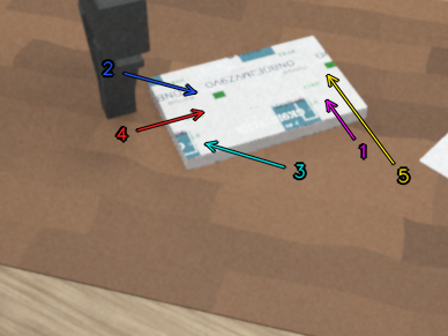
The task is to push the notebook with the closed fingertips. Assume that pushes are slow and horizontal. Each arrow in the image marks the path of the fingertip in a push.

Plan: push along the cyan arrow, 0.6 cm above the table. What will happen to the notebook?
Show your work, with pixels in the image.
The push goes from (284, 167) to (206, 144).
In the image, it goes mostly left.
The center of mass is at (254, 98).
The push's line passes below the center of mass.
Pushing left, below the center of mass, turns it clockwise.
Answer: It slides, and turns clockwise by about 15° (seen from above).
